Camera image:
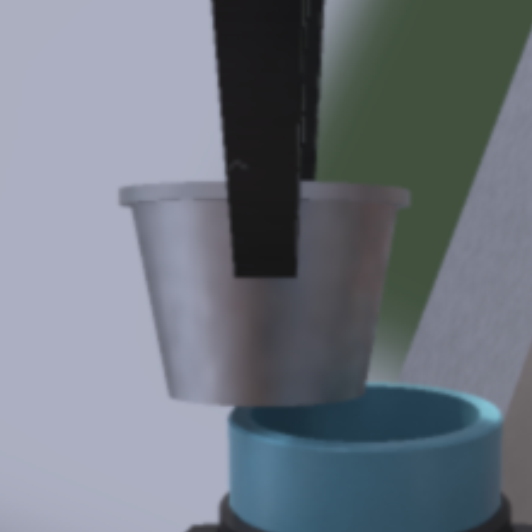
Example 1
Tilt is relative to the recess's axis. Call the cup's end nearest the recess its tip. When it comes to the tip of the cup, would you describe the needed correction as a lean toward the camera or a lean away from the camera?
Away
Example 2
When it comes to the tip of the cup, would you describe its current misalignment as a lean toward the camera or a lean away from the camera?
Toward
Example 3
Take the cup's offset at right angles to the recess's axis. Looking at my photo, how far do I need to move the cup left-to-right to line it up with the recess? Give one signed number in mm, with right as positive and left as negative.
+13 mm
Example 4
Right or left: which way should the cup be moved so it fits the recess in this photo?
right
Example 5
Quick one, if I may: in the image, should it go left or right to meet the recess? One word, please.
right
